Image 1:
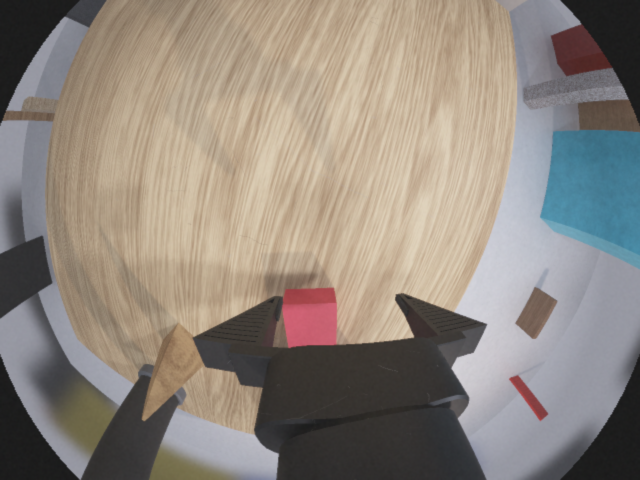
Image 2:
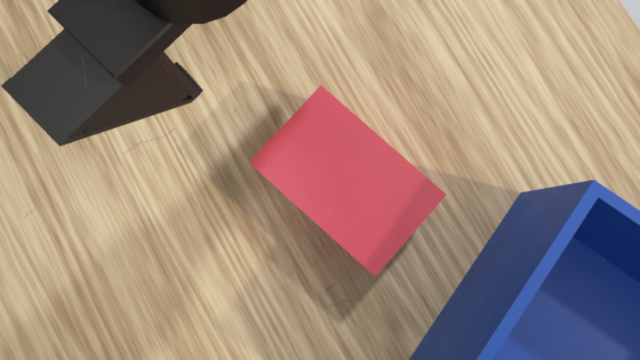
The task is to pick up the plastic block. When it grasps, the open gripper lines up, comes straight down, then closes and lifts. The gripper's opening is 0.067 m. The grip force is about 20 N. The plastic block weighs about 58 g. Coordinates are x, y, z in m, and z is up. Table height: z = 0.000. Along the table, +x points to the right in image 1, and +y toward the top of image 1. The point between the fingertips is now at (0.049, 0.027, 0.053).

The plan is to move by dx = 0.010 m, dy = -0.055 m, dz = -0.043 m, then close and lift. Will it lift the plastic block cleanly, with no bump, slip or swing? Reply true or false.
false

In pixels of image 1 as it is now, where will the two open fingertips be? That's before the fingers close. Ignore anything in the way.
(305, 326) and (380, 323)
